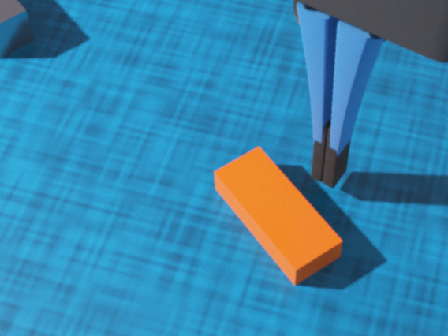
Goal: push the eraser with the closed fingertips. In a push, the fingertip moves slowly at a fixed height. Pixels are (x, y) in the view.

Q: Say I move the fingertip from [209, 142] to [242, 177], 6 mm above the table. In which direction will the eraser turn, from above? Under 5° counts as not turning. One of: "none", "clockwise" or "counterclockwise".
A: none
